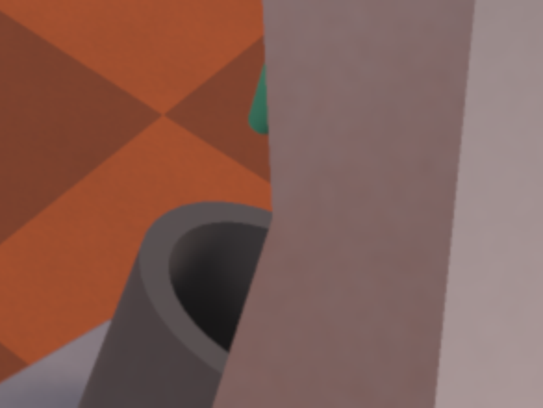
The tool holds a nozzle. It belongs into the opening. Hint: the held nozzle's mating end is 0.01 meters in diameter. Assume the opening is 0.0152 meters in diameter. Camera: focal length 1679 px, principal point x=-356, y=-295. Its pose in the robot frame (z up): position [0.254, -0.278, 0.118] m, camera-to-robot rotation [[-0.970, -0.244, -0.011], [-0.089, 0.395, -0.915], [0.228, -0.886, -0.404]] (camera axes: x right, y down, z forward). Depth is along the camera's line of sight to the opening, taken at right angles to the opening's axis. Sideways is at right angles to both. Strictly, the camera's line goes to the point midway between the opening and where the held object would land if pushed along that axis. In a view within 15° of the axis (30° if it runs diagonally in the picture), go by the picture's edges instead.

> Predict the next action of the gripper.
Tilt the nozzle's rear end 8 degrees left and 12 degrees farther from the camera, pivoting on its tip. Shift the nozzle 5 mm right and 8 mm closer to the camera. Then slide it straight in.
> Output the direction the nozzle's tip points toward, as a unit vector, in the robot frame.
[-0.03, -0.31, -0.95]
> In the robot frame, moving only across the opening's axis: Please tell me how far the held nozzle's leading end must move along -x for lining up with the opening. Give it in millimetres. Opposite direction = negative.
1
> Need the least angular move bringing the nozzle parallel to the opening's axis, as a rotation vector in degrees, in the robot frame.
[14, 2, -1]
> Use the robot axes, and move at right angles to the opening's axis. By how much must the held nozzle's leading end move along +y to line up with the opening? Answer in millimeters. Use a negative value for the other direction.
9
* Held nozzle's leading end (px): x=260, y=123
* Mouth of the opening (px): x=270, y=298
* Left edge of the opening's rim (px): x=172, y=247
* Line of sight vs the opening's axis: 50 degrees
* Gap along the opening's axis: 9 mm
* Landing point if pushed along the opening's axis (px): x=226, y=205
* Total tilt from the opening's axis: 14 degrees
